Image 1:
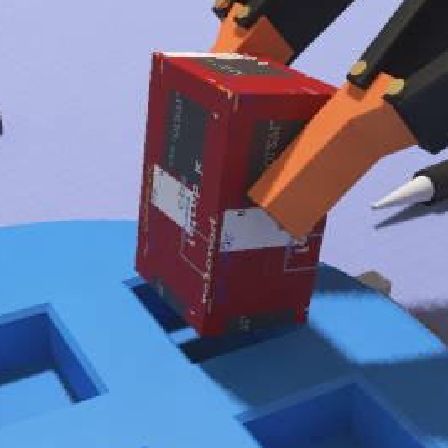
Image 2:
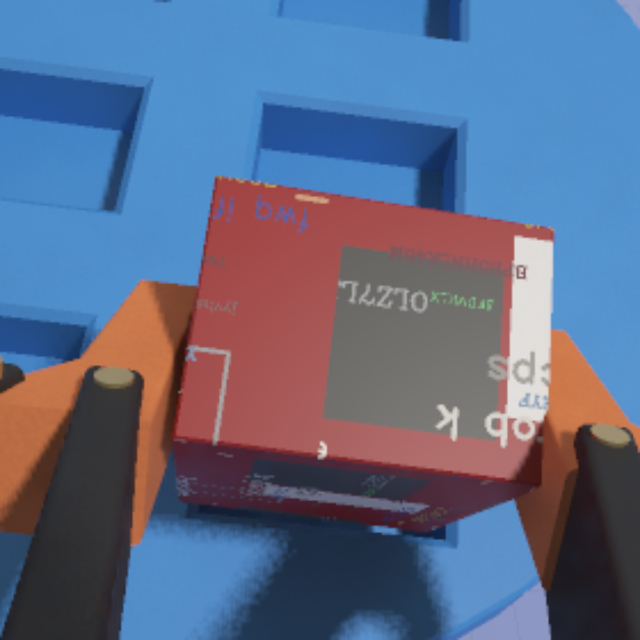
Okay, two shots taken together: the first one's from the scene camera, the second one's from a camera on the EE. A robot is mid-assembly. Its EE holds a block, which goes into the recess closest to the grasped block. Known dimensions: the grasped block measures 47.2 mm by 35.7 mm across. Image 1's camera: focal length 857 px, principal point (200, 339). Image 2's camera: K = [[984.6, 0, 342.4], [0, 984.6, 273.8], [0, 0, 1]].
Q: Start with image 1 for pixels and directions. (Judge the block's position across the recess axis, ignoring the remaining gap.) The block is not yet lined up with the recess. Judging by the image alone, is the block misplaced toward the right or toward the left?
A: Toward the right
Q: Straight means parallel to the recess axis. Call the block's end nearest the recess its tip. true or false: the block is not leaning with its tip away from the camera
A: true
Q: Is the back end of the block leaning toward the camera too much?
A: No
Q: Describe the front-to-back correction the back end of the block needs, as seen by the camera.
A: Leaning toward the camera
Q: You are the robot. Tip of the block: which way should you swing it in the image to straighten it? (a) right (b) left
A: a
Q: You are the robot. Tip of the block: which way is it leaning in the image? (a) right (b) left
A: b
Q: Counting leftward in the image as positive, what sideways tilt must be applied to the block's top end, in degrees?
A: 8°
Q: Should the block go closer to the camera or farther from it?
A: Farther
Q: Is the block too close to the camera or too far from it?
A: Too close
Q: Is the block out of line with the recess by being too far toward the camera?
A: Yes
